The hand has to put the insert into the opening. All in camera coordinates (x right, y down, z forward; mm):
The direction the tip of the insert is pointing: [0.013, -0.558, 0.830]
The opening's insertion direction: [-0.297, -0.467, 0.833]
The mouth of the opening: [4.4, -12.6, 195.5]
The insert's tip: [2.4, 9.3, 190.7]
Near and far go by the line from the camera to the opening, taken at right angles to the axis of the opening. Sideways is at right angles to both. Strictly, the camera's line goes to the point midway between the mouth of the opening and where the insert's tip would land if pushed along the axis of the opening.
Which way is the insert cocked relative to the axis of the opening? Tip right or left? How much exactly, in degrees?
17.9 degrees right

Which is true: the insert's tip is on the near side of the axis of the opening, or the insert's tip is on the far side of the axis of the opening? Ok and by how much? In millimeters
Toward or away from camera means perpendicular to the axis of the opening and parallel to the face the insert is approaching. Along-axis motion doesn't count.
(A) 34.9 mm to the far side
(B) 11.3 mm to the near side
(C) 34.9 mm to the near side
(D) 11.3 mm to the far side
D

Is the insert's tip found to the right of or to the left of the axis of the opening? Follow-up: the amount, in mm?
13.9 mm left
